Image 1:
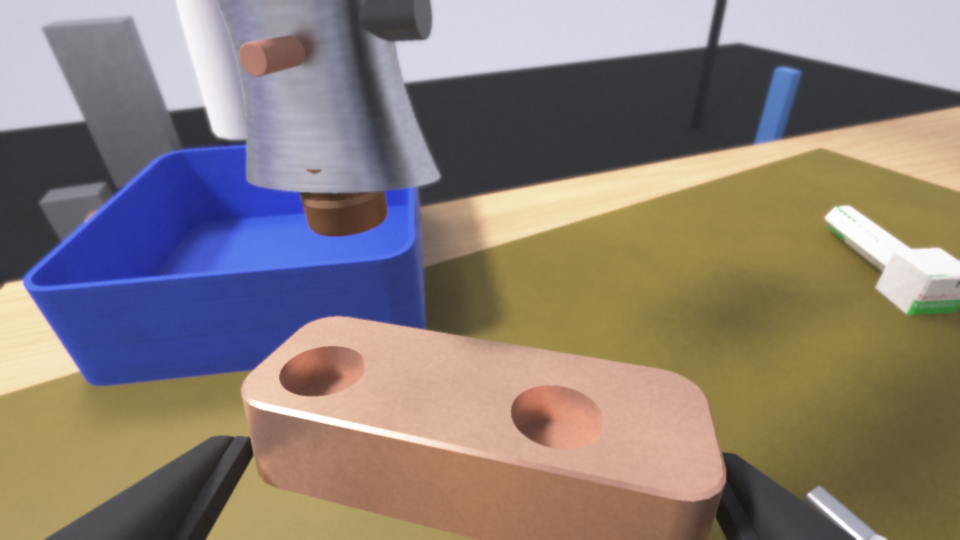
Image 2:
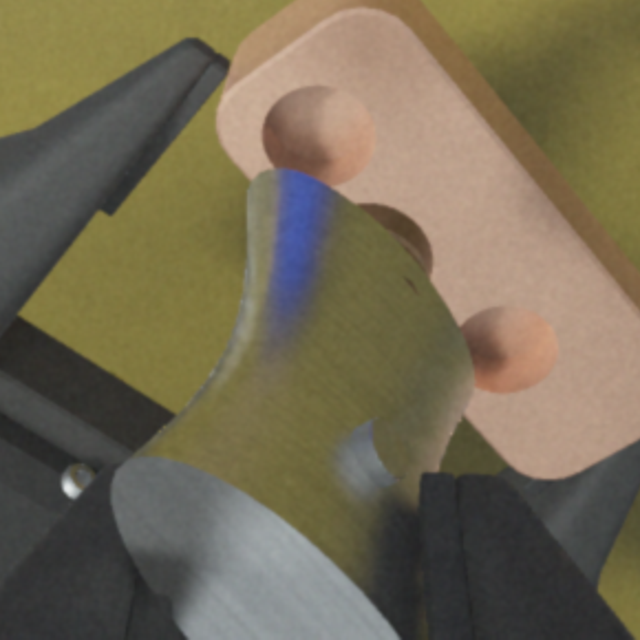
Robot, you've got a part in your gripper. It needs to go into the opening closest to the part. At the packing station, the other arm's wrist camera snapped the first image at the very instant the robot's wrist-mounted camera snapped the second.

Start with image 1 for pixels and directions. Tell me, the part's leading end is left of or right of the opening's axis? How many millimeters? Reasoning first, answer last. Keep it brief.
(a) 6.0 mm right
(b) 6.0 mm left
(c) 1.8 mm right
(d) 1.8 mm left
Tip at (349, 220), opening at (323, 369)
Gap along the axis ≈ 23.8 mm
Pushed straight in, it lands at (360, 355)
Its miss has a component of 38.2 px right
Scale that way ≈ 6.41 px/mm
Offset = 38.2 / 6.41 = 6.0 mm
So: a
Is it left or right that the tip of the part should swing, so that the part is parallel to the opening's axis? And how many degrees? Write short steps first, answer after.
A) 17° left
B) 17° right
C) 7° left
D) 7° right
Tip at (349, 220)
20 mm back along its center line: (319, 77)
If it were straight, that would be at (337, 76)
The difference has a component of 18.6 px left
At about 8.02 px/mm, that's 18.6 / 8.02 = 2.3 mm
Its rear end leans asin(2.3 / 20) = 7° that way, so its tip points right
So: C
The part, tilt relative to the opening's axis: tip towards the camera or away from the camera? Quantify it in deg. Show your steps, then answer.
If it were straight, the part would be seen about 71° from end-on
It's seen about 68° from end-on
Its rear end leans 71 - 68 = 3° towards the camera, so its tip points away from the camera
So: 3° away
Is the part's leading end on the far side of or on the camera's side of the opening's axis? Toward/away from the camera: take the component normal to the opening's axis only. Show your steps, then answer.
Image 1: tip at (349, 220), opening at (323, 369)
Image 2: tip at (372, 253), opening at (318, 137)
Let g be the gap along the axis, d the offset away from image 1's camera, and s the offset to the right in image 1
s ≈ 6.0 mm
In image 1 it looks 20.6 mm out along the axis: 0.82 g + 0.57 d - 0.02 s = 20.6
In image 2 it looks 10.3 mm out along the axis: 0.46 g - 0.86 d + 0.21 s = 10.3
Solving: g = 23.7 mm, d = 2.2 mm
So: far side
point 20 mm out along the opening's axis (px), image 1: (309, 253)
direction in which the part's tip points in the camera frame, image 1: [0.07, 0.88, 0.47]
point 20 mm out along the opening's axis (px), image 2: (308, 231)
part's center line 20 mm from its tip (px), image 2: (339, 394)
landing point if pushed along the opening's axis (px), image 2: (373, 137)
